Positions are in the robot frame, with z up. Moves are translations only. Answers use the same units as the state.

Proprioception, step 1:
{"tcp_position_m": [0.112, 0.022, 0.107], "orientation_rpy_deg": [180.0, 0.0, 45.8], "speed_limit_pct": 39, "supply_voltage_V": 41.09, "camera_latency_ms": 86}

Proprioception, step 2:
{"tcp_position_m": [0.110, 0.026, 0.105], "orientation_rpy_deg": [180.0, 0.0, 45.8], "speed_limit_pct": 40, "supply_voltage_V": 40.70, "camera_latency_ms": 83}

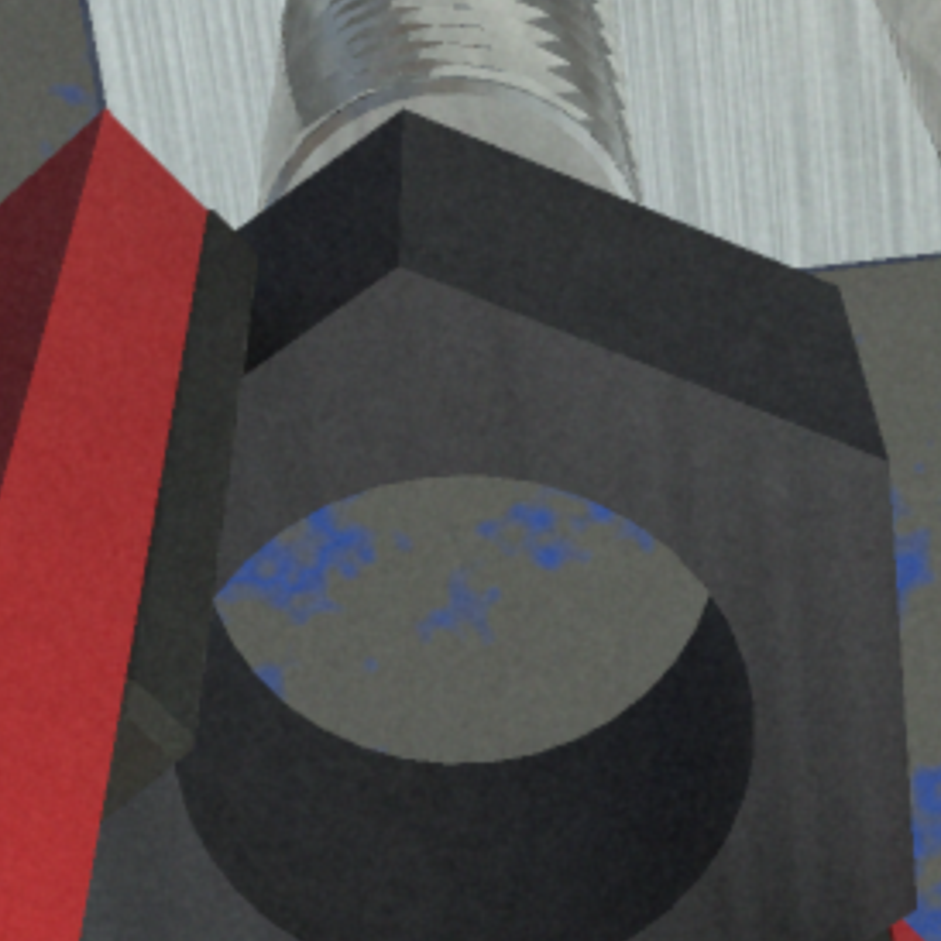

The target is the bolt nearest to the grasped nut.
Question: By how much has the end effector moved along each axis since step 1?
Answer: [-0.002, 0.004, -0.002]
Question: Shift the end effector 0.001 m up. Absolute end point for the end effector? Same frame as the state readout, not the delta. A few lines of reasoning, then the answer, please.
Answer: Now at [0.110, 0.026, 0.105]
Move by [0.000, 0.000, 0.001]
x: 0.110 + 0.000 = 0.110
y: 0.026 + 0.000 = 0.026
z: 0.105 + 0.001 = 0.106
=> [0.110, 0.026, 0.106]
